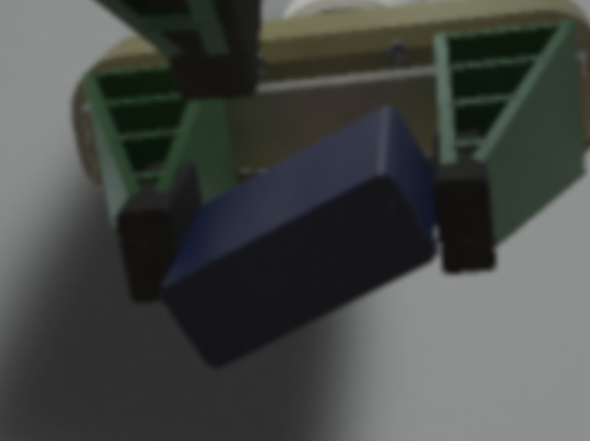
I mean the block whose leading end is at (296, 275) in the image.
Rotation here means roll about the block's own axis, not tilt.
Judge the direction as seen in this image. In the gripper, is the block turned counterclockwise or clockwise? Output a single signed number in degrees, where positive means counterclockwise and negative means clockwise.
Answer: 23
